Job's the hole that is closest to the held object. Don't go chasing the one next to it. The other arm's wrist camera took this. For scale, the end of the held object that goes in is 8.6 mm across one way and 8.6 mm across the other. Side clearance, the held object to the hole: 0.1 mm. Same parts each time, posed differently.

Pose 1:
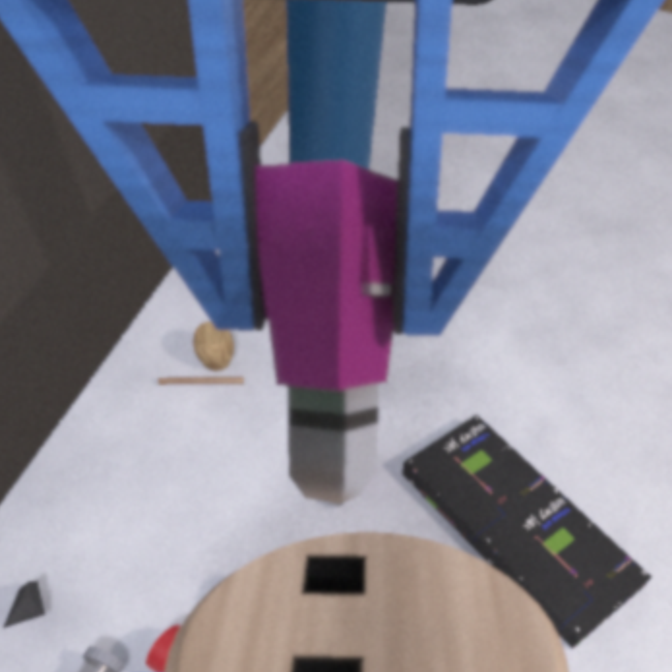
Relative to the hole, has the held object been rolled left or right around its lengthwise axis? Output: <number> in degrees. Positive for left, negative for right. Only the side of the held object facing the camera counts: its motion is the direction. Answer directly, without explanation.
28
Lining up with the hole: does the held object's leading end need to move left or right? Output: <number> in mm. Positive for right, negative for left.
0.0
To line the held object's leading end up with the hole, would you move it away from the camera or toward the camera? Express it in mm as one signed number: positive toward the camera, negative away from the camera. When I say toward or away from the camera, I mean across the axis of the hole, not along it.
2.2
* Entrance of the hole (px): [334, 574]
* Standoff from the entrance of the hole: 11.8 mm

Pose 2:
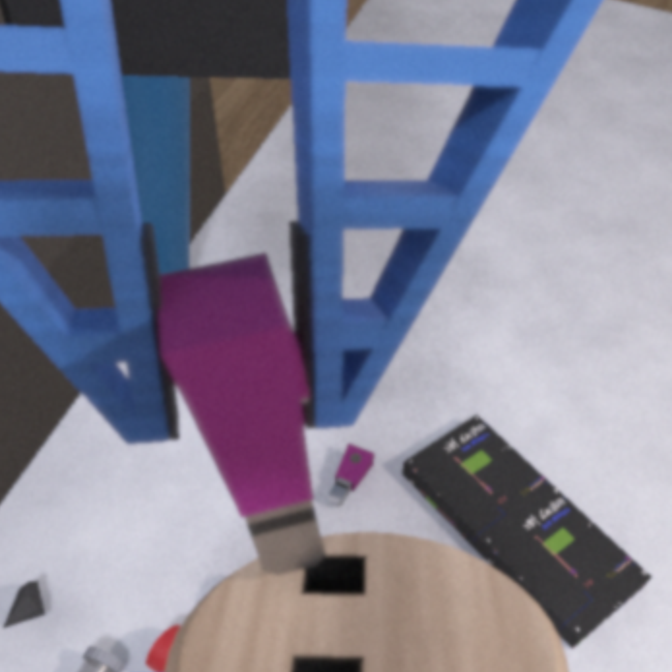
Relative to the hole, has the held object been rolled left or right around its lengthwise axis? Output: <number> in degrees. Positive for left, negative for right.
-14
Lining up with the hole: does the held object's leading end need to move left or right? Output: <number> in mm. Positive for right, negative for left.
5.7
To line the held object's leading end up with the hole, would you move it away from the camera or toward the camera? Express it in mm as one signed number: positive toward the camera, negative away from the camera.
1.6
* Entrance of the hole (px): [334, 574]
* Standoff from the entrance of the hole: 2.3 mm

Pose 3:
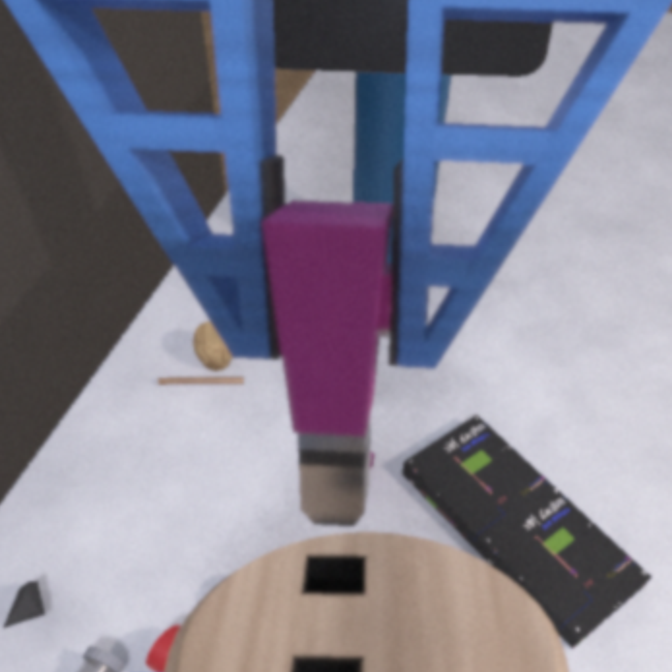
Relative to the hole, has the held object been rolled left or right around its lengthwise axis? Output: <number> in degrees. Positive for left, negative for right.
4
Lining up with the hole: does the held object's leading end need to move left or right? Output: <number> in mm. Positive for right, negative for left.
-0.4
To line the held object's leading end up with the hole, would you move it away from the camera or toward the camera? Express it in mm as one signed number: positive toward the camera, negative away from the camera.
3.6
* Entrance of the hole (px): [334, 574]
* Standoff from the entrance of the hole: 7.6 mm

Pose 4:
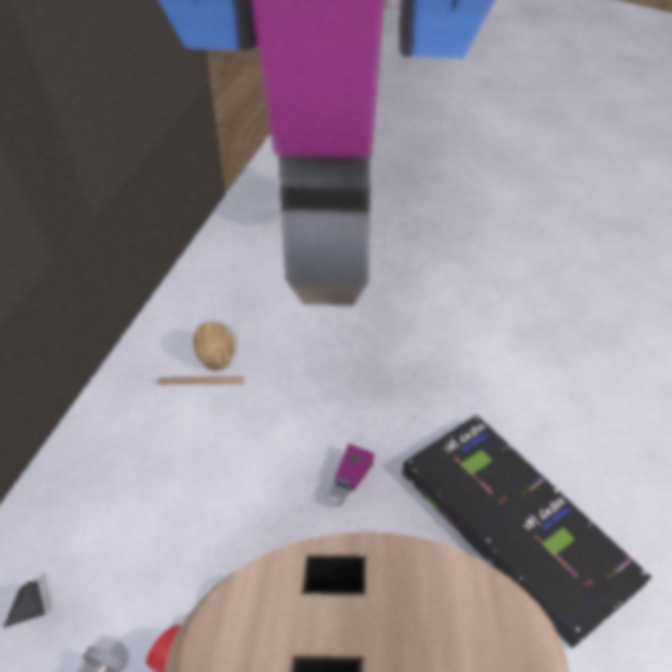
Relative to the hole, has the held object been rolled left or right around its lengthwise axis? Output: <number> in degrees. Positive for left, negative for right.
0
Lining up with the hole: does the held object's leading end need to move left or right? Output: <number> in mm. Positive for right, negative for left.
0.0
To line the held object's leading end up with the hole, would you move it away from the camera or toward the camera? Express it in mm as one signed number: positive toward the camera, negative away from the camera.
0.0
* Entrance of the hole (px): [334, 574]
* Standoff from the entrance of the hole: 39.9 mm

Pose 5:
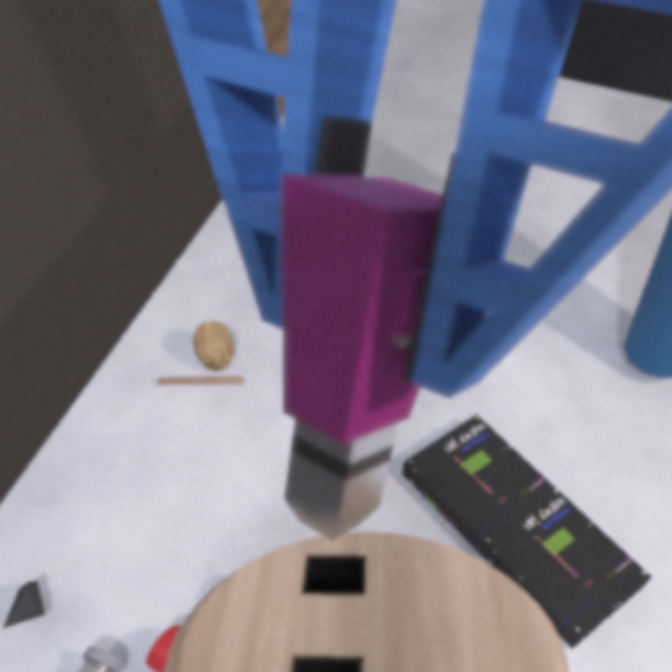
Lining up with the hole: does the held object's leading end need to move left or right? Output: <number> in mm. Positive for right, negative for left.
0.7
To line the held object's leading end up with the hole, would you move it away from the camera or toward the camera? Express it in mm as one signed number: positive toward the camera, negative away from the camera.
-4.5
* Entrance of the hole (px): [334, 574]
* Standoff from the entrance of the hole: 12.3 mm

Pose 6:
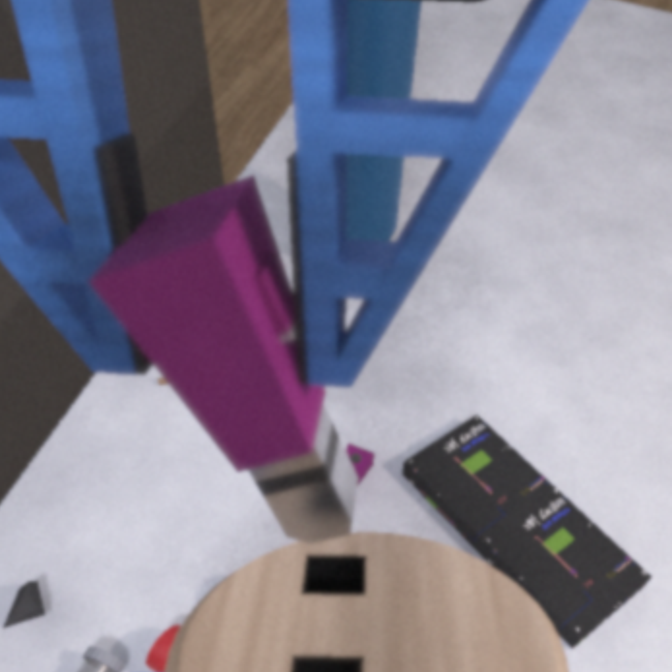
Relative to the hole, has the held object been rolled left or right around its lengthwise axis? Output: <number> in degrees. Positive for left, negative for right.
4
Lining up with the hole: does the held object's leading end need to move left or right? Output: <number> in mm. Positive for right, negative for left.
0.2
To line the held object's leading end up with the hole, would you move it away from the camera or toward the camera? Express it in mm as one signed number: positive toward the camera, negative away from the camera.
-4.3
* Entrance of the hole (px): [334, 574]
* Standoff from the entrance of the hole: 11.9 mm

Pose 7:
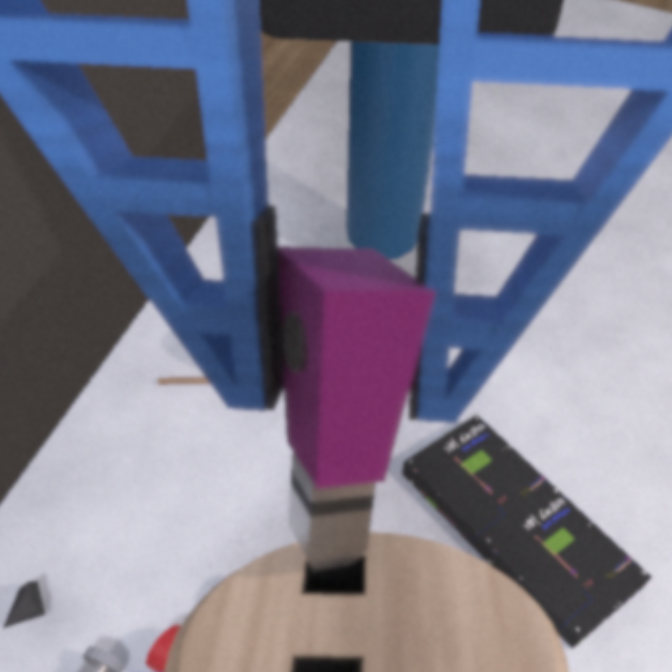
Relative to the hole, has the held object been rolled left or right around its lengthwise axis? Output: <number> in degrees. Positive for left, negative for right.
-23
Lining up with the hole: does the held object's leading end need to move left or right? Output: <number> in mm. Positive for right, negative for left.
1.3
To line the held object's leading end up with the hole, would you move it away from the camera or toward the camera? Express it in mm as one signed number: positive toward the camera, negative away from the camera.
0.4
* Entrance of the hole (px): [334, 574]
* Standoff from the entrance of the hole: 3.0 mm

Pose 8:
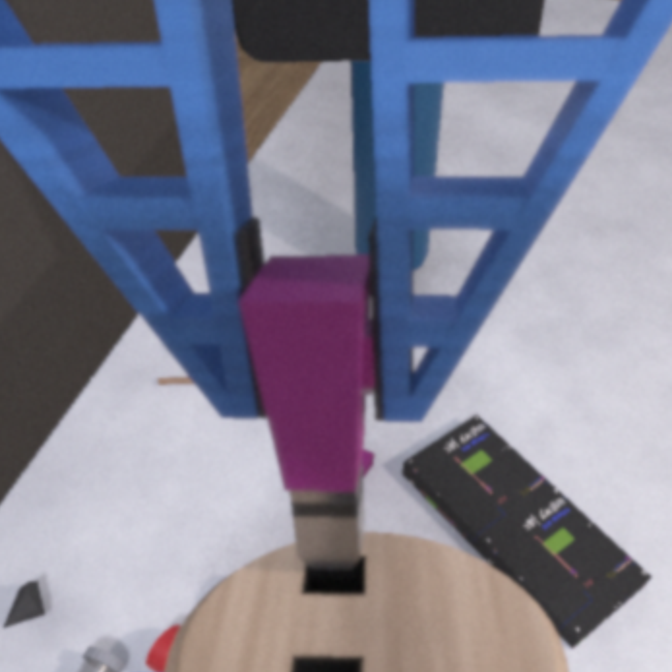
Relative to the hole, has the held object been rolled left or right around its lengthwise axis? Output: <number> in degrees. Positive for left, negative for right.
3
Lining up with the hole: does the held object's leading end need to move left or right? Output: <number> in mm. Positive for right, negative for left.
0.1
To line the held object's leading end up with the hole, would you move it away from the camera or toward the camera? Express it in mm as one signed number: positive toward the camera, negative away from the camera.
1.8
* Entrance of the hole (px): [334, 574]
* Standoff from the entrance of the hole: 1.7 mm
